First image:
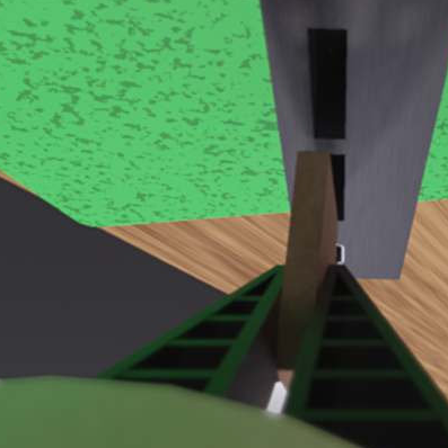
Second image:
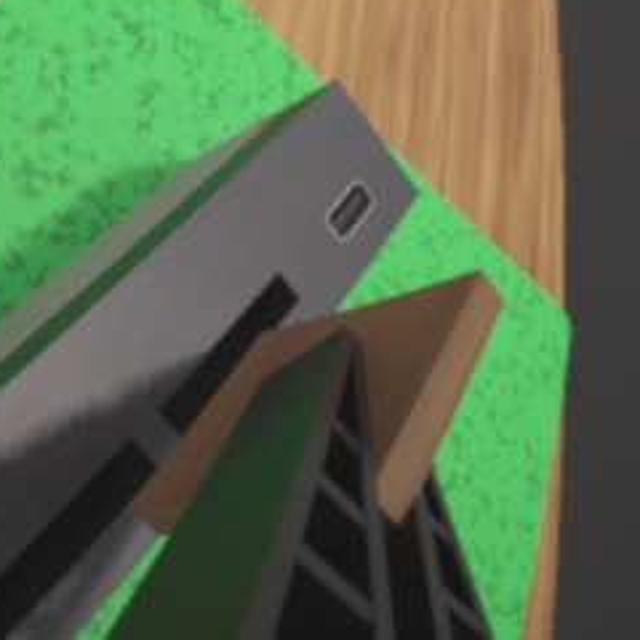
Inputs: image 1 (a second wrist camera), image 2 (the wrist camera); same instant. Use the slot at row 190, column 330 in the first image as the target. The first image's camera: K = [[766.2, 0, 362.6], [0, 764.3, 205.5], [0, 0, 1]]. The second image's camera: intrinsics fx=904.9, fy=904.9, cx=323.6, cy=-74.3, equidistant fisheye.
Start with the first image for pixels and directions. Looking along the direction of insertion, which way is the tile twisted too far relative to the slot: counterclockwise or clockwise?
counterclockwise
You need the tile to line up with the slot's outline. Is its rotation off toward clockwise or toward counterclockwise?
It's off toward counterclockwise.
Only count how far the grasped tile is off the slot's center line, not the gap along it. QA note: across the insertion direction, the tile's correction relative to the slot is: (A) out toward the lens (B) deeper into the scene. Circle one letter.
B
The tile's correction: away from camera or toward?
Away from the camera.
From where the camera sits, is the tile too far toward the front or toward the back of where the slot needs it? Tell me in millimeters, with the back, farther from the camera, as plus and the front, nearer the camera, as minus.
-20.7 mm
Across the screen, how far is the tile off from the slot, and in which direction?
2.5 mm to the left
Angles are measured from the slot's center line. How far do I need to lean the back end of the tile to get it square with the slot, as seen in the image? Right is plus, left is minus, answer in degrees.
2°
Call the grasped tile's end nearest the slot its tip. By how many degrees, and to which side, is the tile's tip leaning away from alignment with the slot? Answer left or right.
2 degrees, right
